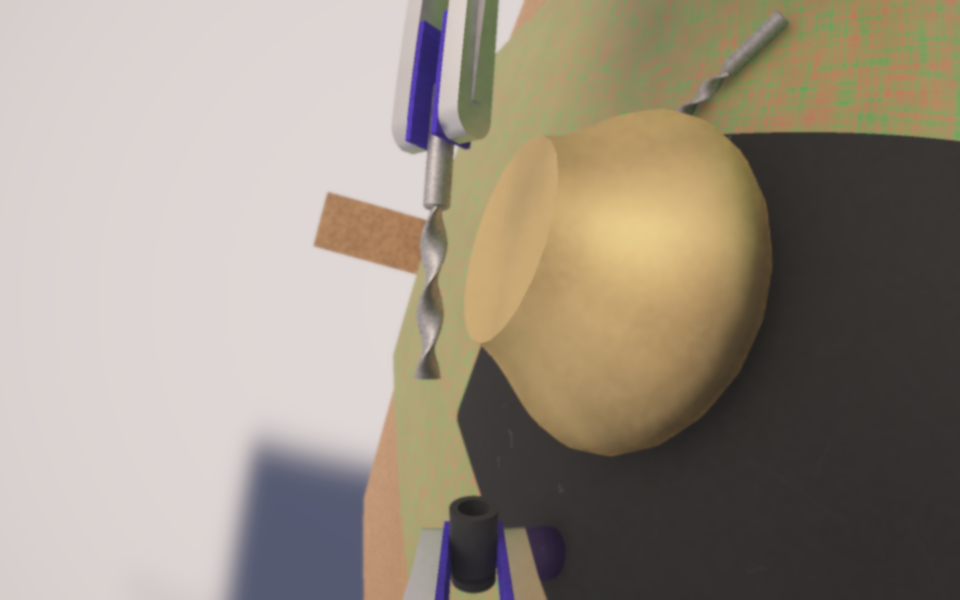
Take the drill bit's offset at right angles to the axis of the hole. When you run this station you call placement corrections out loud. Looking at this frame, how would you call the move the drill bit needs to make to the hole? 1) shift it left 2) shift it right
2
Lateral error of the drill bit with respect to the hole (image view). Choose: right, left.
Left
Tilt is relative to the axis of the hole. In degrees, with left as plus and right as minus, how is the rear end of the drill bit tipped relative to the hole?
-3°
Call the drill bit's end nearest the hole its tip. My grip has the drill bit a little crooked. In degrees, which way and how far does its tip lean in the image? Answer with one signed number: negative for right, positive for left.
3°
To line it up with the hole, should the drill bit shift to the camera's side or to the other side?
the camera's side
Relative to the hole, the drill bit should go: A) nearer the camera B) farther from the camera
A
